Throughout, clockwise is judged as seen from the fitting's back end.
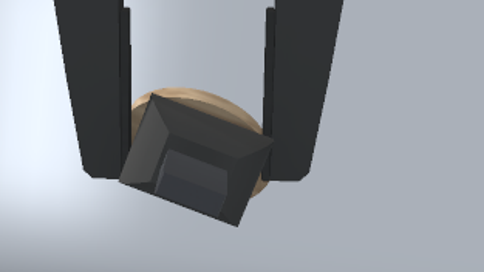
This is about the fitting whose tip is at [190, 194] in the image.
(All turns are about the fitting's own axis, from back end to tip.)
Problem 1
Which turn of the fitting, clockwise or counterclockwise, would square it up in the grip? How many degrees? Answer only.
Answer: Clockwise, 21°
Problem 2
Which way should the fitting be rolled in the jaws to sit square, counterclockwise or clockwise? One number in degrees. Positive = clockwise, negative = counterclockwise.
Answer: 21
